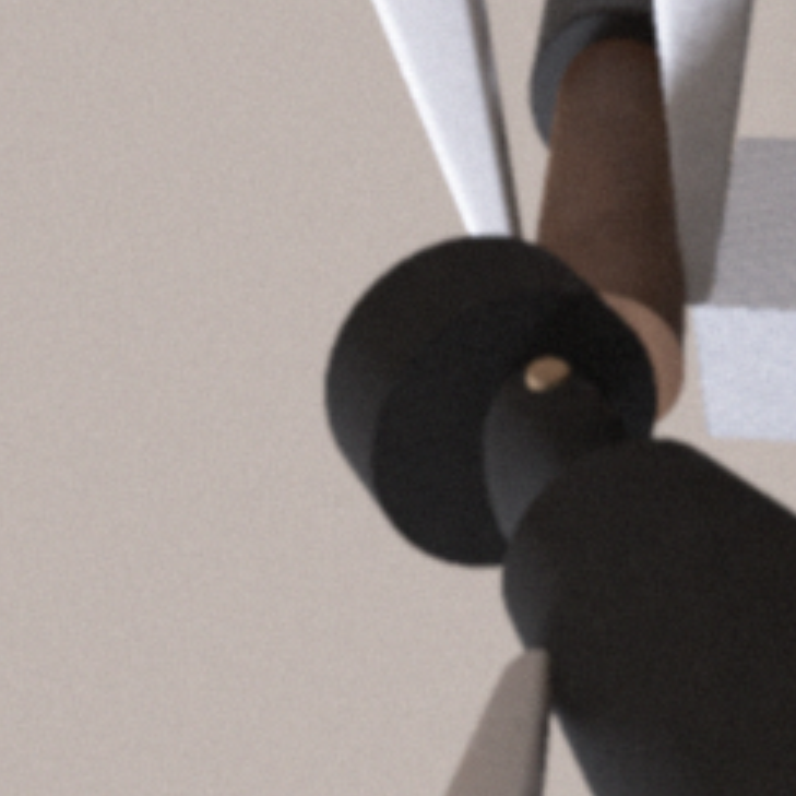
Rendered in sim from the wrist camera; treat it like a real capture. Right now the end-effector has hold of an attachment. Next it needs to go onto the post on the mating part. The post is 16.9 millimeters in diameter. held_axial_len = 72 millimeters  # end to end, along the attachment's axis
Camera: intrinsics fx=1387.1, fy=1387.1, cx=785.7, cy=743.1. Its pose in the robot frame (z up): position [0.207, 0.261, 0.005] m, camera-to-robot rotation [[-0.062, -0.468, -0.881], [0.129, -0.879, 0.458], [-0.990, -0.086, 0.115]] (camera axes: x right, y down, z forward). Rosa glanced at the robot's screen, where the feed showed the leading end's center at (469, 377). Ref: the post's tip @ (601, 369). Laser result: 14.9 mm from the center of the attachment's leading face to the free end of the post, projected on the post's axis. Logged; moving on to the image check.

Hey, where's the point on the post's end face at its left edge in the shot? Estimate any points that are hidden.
(517, 353)
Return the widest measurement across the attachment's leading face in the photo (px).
297 px
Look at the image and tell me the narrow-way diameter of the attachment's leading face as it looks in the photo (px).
250 px
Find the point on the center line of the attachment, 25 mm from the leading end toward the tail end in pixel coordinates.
(602, 531)
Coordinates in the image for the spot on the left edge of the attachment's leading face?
(322, 387)
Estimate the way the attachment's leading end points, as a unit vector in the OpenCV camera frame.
[-0.55, -0.63, 0.55]
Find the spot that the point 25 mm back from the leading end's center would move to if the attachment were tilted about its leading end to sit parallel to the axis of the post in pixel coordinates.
(433, 561)
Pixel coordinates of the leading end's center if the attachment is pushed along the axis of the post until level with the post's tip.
(486, 289)
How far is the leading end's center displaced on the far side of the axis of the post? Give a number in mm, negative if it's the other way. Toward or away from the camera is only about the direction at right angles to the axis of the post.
-6.5
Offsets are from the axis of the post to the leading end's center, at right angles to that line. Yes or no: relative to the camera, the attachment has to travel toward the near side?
No
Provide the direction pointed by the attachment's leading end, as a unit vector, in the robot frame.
[-0.16, 0.74, 0.66]
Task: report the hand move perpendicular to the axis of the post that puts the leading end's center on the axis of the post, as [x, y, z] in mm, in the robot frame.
[-9.6, -0.5, -9.6]
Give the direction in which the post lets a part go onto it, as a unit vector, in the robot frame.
[-0.24, 0.95, 0.18]
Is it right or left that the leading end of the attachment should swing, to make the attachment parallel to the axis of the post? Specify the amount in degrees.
Right, 30 deg
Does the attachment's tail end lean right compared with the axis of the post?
Yes
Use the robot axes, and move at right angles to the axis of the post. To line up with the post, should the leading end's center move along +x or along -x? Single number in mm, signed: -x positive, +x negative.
9.6
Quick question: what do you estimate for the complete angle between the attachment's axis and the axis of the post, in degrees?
31 deg
